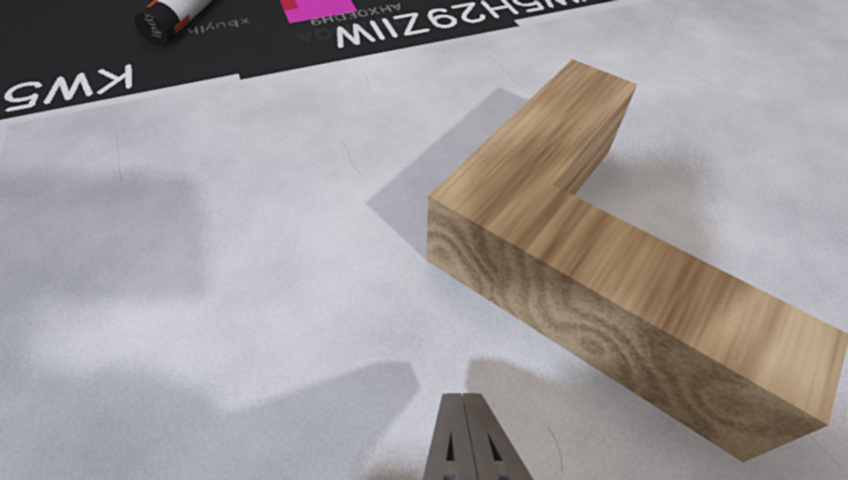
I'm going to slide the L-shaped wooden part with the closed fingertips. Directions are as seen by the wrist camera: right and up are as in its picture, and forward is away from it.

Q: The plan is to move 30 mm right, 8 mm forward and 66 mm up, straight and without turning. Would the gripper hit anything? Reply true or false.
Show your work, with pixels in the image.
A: Path of the gripper's tip: (461, 405) to (581, 121)
Height above the table: 22 mm to 56 mm
Nothing is in the way.
Answer: false

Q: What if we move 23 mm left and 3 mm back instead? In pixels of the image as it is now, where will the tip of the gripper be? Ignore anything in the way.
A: (355, 411)

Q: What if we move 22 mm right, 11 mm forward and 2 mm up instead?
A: (544, 381)

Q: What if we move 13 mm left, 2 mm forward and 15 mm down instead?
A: (405, 466)

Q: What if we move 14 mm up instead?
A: (461, 341)

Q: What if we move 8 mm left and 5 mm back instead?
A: (425, 413)

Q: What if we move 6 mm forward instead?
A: (459, 397)
